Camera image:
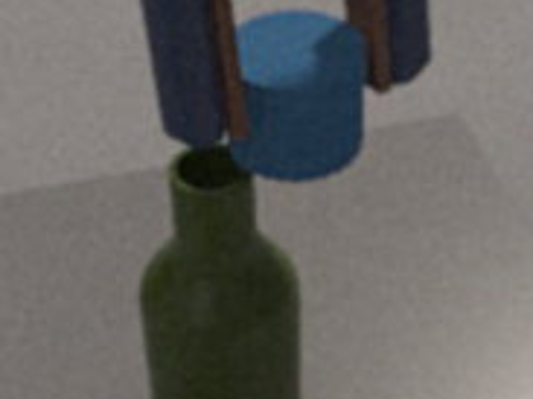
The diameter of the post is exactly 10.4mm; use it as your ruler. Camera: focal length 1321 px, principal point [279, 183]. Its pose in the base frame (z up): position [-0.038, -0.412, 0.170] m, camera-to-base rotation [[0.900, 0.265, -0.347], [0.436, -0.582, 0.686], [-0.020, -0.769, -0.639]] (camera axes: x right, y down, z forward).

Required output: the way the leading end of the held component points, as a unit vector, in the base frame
[0.00, 0.00, -1.00]
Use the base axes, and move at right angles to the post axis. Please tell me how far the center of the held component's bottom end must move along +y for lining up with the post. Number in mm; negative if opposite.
-8.1
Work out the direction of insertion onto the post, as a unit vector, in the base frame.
[0.00, 0.00, -1.00]
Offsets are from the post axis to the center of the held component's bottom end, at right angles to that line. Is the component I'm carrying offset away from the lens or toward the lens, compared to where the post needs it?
It's offset away from the lens.
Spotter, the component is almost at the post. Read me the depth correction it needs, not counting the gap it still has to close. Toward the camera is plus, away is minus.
+3.6 mm
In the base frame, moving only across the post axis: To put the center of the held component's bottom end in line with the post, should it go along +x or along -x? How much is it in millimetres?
-x, 7.3 mm
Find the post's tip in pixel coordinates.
[211, 167]
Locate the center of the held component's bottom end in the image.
[295, 139]
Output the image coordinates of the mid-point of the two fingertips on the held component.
[302, 106]
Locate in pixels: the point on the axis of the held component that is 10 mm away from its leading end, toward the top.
[294, 72]
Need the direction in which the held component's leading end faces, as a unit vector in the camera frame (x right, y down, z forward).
[0.02, 0.77, 0.64]
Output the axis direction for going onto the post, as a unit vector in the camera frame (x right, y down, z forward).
[0.02, 0.77, 0.64]
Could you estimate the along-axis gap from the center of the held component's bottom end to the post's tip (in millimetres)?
0.8 mm
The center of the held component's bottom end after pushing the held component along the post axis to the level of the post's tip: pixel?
[295, 145]
